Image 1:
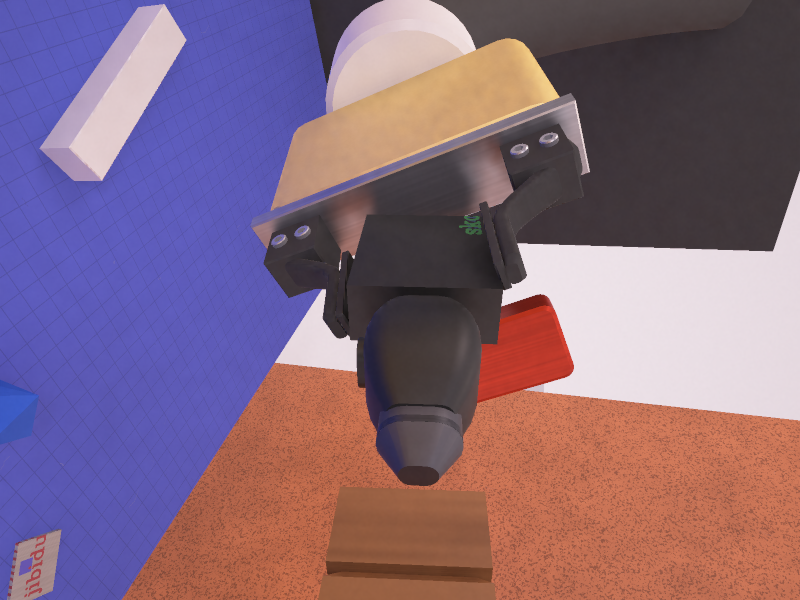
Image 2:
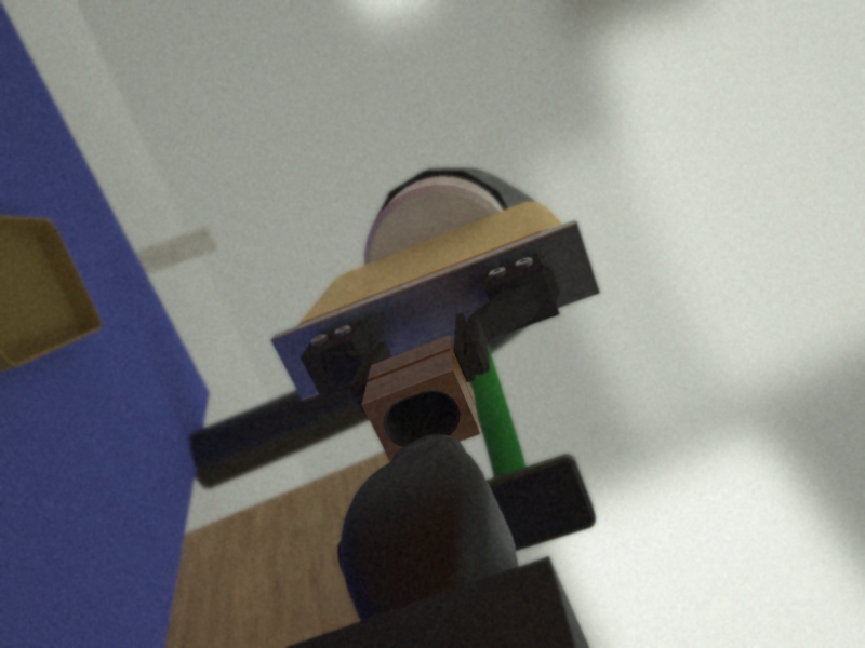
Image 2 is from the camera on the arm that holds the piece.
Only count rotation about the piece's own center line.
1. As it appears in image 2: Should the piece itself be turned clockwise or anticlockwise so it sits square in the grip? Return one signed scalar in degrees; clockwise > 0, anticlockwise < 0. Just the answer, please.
22
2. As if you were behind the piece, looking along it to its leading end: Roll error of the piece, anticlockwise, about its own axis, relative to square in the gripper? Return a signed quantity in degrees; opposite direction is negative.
22
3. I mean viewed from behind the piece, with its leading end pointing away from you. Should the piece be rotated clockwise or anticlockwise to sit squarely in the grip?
clockwise
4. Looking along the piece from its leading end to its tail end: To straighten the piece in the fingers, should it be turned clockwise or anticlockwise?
anticlockwise
